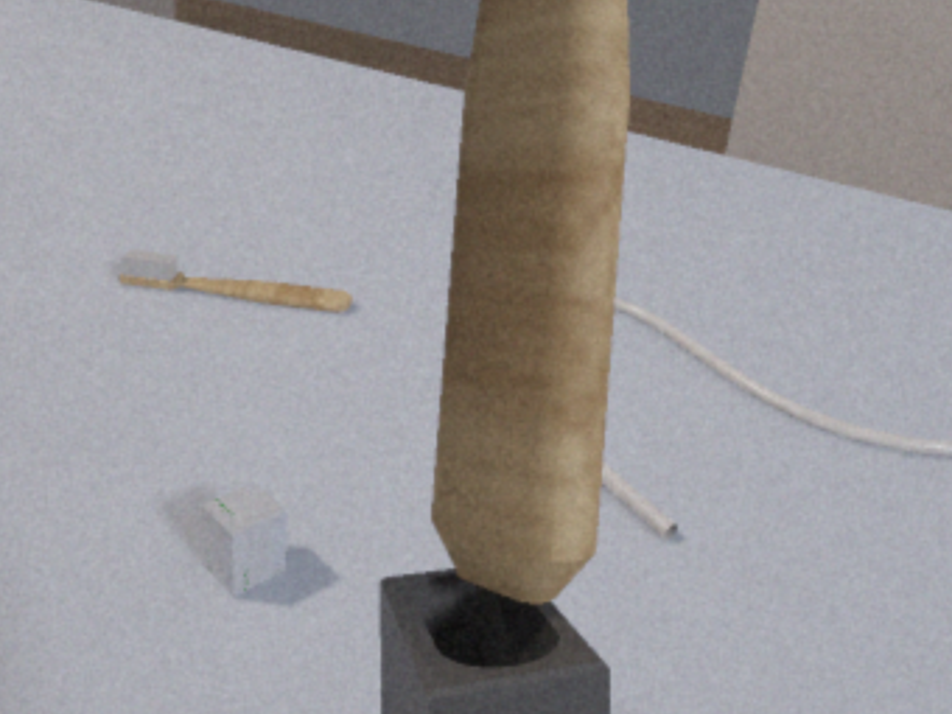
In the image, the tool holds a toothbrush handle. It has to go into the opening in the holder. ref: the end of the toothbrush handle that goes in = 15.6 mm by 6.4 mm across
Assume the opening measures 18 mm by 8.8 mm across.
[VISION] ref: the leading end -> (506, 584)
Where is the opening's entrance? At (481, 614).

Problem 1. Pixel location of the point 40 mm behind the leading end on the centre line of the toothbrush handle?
(544, 82)
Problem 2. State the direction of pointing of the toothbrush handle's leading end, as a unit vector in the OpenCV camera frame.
[-0.07, 1.00, -0.02]
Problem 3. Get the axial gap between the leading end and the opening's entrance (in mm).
1.2 mm
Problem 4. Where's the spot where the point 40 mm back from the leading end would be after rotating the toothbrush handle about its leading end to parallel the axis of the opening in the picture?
(505, 78)
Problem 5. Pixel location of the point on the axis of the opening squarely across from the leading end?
(481, 598)
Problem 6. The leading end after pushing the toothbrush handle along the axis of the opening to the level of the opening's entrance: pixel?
(506, 598)
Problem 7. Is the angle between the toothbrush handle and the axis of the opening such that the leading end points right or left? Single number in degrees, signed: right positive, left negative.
-4.5
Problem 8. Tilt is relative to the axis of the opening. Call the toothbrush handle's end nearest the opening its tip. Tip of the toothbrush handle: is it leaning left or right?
Left.
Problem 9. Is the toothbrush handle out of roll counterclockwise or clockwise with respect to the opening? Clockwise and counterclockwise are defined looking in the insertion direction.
Counterclockwise
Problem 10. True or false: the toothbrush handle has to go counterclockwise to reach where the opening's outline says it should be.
False.
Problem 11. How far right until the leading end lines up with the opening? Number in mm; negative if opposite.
-1.9
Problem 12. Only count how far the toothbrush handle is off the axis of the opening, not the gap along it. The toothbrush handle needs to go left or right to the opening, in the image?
Left
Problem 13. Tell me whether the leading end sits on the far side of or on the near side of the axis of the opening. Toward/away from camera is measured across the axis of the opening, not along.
Far side
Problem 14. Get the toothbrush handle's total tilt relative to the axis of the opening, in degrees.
4.7°
